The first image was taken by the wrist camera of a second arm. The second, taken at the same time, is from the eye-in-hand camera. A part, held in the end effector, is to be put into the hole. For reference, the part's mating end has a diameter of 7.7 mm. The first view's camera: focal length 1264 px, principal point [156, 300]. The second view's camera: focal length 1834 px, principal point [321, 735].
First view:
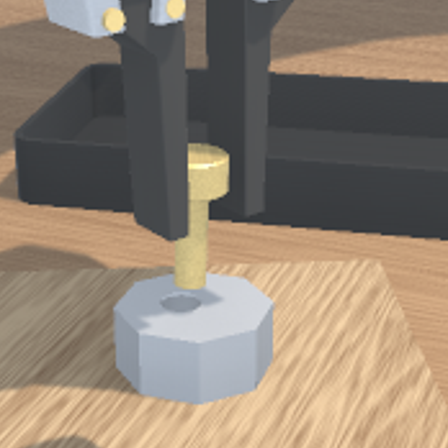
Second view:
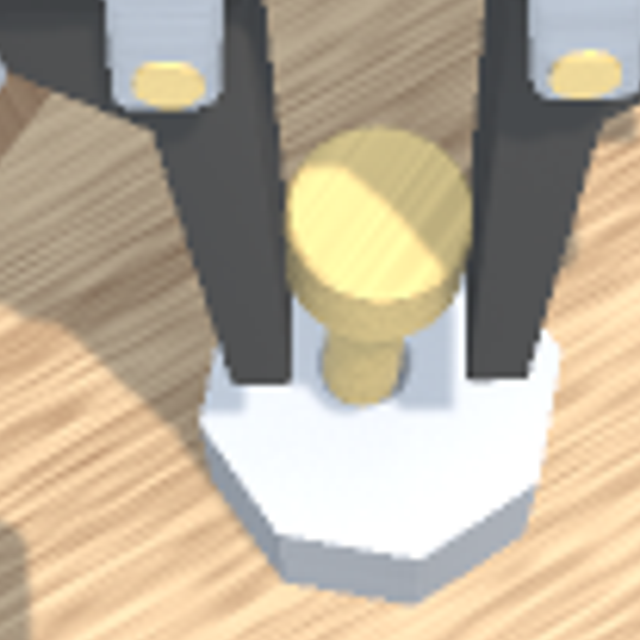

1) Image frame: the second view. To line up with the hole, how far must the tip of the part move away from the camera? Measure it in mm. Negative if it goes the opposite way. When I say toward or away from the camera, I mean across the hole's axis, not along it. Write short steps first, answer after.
The second view: tip at [361, 370], hole at [364, 361]
The first view: tip at [189, 282], hole at [181, 302]
Let g be the gap along the axis, d the offset away from the second view's camera, and s the offset to the right in the second view
s ≈ -0.4 mm
In the second view it looks -1.0 mm out along the axis: 0.41 g + 0.91 d = -1.0
In the first view it looks 4.7 mm out along the axis: 0.89 g + 0.37 d + 0.26 s = 4.7
Solving: g = 7.2 mm, d = -4.3 mm
=> 4.3
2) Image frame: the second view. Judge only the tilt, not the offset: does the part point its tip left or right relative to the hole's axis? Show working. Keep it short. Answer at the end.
Tip at [361, 370]
30 mm back along its center line: [378, 225]
If it were straight, that would be at [362, 226]
The difference has a component of 16.2 px right
At about 11.6 px/mm, that's 16.2 / 11.6 = 1.4 mm
Its tail end leans asin(1.4 / 30) = 3° that way, so its tip points left
=> Left
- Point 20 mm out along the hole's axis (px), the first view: [180, 228]
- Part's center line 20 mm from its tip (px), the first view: [192, 205]
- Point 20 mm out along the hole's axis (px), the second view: [365, 273]
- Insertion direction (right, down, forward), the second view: [0.02, 0.22, 0.98]
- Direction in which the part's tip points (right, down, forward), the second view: [-0.03, 0.22, 0.97]
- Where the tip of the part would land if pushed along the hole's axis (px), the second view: [360, 398]
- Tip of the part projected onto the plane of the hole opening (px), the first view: [190, 309]
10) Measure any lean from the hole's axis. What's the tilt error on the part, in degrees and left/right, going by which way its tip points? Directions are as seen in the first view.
2° left
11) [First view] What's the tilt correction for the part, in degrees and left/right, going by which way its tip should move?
2° right
